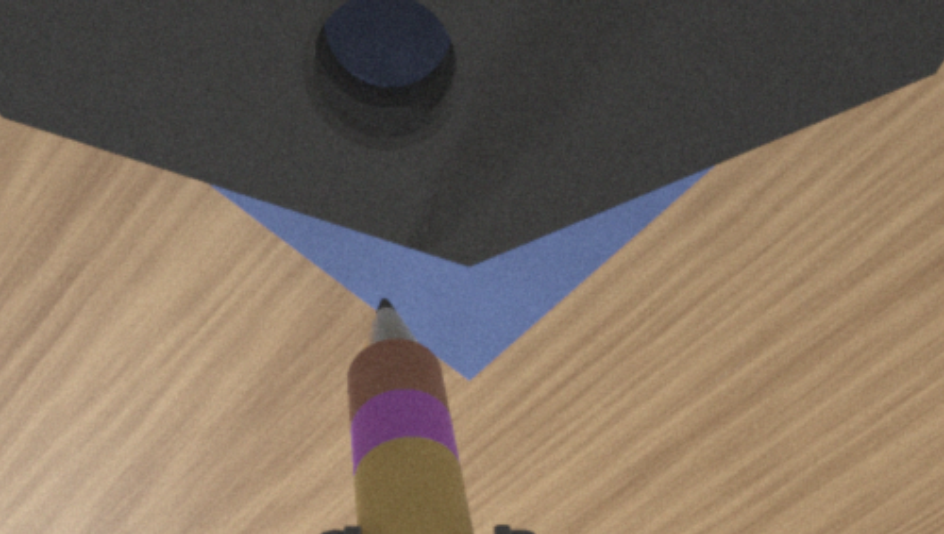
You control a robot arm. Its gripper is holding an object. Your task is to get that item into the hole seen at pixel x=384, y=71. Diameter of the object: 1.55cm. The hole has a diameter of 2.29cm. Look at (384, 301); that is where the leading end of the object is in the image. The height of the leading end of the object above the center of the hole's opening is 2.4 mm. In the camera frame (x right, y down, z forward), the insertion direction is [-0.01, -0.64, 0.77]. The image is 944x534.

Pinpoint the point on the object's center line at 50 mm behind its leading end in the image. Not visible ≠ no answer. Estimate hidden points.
(408, 482)
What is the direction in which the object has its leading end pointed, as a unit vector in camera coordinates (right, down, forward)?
[-0.11, -0.63, 0.77]
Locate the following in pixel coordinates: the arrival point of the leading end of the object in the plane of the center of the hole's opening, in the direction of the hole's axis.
(385, 294)
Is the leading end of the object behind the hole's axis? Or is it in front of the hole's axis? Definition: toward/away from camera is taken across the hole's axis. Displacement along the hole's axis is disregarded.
Behind
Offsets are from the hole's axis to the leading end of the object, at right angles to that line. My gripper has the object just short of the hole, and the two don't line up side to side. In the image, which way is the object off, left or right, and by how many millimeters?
Right, 2.8 mm
